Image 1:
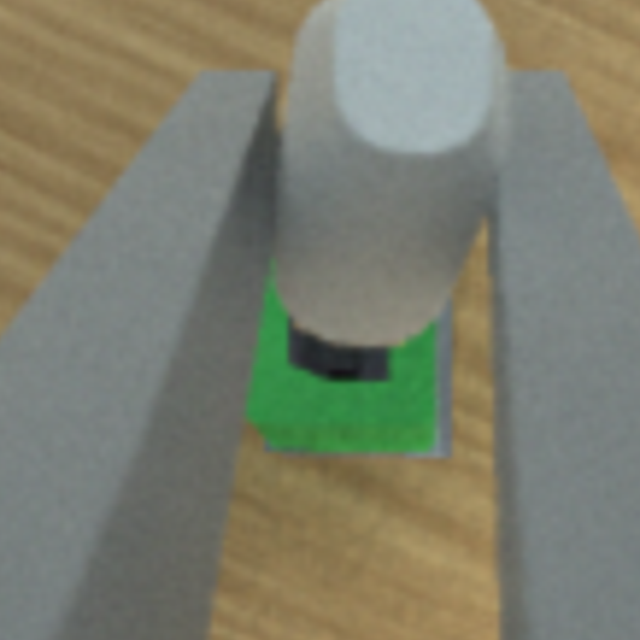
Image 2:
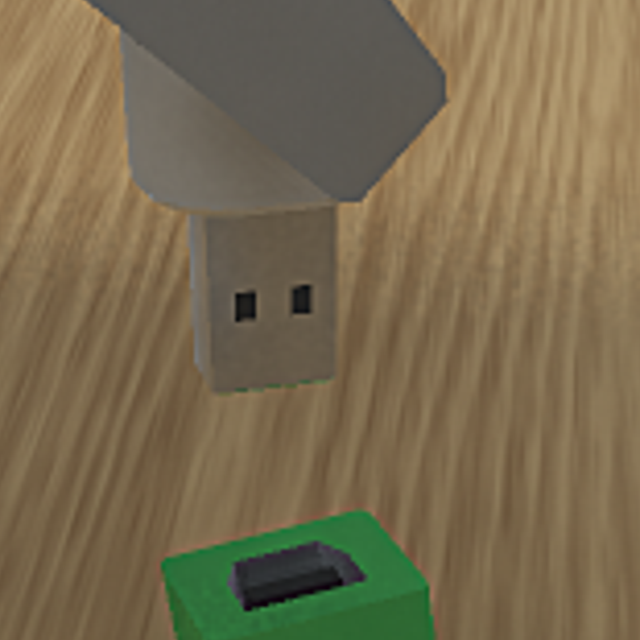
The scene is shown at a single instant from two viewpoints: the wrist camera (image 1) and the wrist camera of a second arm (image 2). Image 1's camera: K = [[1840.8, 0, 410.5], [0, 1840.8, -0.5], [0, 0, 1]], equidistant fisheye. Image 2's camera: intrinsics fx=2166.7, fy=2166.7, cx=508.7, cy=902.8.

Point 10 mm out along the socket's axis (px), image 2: (266, 434)
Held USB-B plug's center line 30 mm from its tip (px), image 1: (392, 132)
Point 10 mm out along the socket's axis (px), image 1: (331, 303)
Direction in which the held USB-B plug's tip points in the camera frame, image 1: [-0.11, 0.43, 0.90]
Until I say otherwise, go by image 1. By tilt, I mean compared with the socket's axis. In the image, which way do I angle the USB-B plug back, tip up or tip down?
Tip up
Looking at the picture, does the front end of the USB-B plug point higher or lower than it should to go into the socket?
lower
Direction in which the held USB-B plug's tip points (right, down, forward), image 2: [-0.04, 0.77, 0.64]
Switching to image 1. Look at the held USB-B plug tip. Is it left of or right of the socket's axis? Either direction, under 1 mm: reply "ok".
Right
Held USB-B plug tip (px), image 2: (259, 364)
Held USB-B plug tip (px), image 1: (347, 290)
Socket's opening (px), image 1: (339, 326)
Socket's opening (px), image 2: (291, 573)
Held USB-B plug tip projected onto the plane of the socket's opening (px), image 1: (358, 326)
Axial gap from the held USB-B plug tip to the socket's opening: 15 mm
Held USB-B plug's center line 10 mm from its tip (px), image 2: (254, 211)
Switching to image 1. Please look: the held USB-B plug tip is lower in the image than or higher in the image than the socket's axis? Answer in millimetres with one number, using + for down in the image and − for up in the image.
0
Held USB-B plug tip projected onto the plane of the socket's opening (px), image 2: (297, 580)
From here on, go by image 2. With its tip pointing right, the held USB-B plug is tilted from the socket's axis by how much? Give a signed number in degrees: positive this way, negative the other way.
-7
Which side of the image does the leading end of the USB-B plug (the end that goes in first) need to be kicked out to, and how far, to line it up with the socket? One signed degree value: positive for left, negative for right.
-7°
